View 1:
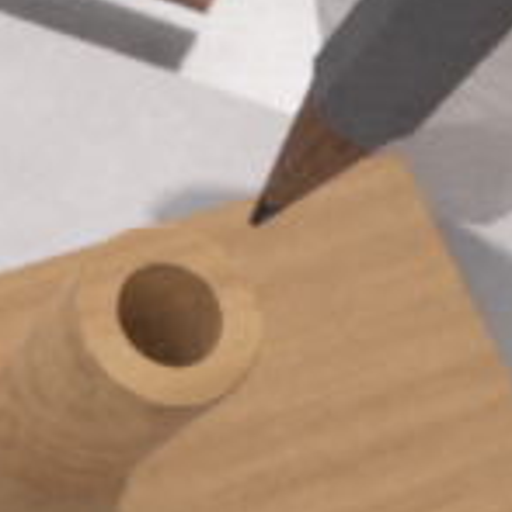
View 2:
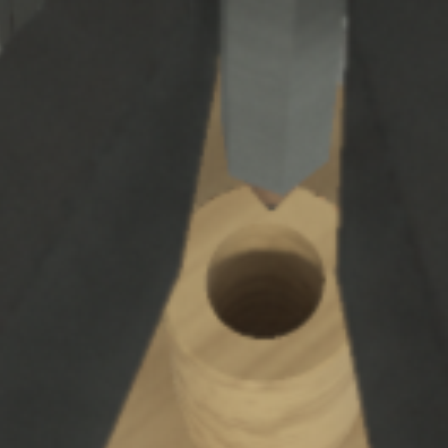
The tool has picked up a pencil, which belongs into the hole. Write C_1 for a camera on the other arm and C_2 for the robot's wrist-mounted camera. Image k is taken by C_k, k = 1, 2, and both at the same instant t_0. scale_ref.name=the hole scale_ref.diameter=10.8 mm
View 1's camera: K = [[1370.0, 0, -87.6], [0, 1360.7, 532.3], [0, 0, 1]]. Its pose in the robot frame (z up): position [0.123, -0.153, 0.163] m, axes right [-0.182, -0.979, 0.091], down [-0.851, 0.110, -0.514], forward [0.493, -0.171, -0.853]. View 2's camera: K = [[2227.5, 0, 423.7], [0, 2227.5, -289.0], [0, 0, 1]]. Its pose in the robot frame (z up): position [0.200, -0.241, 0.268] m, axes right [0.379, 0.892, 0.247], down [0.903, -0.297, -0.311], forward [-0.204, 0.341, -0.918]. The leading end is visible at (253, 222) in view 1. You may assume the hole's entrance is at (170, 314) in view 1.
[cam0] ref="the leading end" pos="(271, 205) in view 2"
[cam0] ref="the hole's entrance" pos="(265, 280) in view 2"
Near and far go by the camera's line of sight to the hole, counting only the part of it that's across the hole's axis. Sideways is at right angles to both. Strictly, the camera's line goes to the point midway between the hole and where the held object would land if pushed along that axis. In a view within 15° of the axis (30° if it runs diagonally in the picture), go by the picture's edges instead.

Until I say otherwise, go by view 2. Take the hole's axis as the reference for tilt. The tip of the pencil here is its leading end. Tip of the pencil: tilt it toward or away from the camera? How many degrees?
Toward, 4°
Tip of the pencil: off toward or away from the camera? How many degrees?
Away, 4°
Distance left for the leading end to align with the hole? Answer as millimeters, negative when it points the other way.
0.8
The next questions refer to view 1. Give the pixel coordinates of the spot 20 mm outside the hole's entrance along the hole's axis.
(269, 218)
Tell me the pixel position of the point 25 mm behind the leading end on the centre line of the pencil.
(426, 22)
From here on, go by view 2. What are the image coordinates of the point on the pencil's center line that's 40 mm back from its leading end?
(279, 30)
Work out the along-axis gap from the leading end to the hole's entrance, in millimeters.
18.7 mm
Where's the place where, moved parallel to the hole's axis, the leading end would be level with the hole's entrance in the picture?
(273, 280)
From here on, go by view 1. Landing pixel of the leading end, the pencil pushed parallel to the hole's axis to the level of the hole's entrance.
(162, 311)
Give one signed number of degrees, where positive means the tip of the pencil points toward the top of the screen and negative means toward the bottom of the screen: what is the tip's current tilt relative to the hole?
-3
